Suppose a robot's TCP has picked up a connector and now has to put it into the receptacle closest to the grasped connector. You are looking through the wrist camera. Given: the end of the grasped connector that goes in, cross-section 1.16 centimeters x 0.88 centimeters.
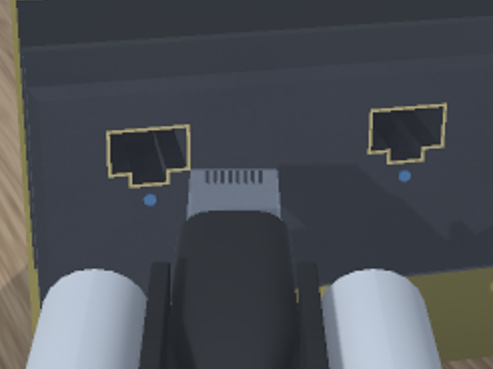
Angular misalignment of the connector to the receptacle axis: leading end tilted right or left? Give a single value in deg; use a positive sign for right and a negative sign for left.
+11
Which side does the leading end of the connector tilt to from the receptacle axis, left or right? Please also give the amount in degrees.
11 degrees right
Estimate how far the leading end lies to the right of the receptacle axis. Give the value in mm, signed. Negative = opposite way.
+10
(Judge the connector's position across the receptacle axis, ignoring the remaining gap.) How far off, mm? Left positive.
-10 mm
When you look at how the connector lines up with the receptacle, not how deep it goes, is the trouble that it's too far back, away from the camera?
No
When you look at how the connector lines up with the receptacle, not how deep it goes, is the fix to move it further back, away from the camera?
Yes
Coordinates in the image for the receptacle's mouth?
(148, 150)
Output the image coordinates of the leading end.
(233, 190)
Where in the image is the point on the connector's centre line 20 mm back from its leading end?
(233, 273)
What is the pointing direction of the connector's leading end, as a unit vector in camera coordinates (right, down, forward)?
[0.00, -0.36, 0.93]
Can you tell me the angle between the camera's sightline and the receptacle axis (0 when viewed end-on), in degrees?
28
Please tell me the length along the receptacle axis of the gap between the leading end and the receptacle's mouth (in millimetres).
26
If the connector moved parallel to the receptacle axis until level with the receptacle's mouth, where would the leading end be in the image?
(200, 109)
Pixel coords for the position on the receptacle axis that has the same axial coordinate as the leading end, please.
(174, 237)
